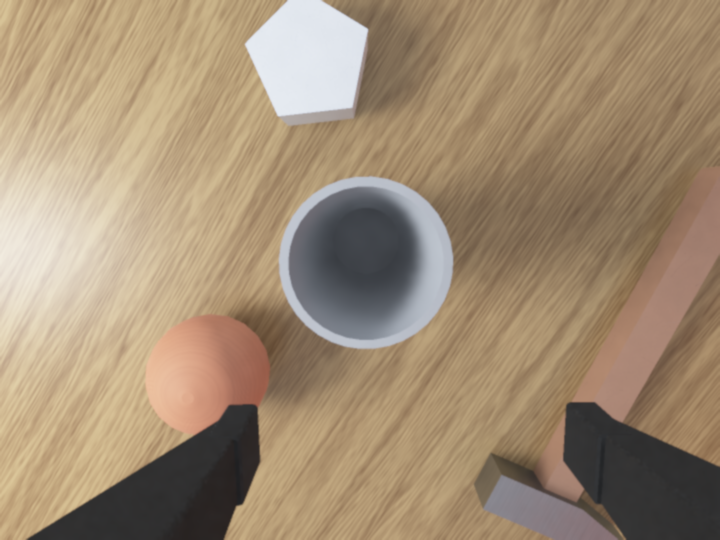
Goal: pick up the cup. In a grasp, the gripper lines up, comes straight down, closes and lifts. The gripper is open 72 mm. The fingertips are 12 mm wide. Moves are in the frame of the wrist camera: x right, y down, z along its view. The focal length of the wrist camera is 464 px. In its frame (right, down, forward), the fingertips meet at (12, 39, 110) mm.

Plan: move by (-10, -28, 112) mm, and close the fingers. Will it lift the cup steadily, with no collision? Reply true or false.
true

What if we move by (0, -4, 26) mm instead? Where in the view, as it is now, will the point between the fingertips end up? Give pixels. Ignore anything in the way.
(401, 388)

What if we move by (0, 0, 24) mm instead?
(401, 404)

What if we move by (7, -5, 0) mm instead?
(440, 413)

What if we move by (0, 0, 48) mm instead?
(395, 383)

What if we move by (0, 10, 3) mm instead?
(409, 469)

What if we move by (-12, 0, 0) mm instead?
(359, 433)

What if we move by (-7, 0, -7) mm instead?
(384, 443)
